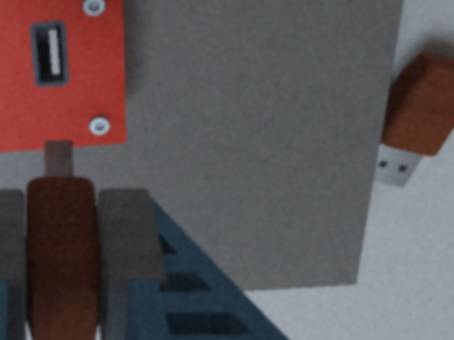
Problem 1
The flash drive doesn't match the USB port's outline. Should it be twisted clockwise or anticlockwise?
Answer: anticlockwise
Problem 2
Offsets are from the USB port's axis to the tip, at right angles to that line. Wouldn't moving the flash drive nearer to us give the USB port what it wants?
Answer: Yes
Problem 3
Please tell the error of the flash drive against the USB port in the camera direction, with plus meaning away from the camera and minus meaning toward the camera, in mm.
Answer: +3 mm
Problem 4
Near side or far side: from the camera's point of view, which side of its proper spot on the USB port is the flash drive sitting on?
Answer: Far side
